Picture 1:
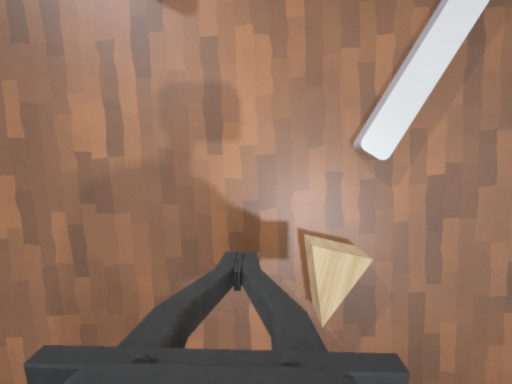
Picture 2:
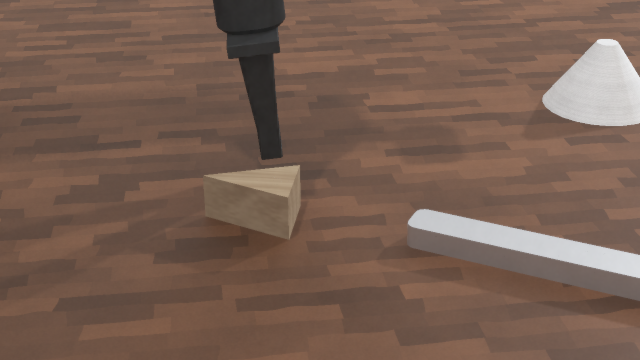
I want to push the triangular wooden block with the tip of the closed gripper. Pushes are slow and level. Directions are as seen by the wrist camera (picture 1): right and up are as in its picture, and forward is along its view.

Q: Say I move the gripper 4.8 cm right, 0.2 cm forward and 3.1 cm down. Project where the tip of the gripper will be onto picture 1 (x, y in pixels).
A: (324, 312)

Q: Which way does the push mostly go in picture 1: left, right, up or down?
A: right

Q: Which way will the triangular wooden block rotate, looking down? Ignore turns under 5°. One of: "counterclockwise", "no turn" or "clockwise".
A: counterclockwise

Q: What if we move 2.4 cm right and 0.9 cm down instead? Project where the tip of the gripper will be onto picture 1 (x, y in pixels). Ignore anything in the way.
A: (282, 276)

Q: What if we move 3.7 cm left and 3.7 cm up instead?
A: (175, 195)

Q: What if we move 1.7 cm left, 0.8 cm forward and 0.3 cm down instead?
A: (214, 260)
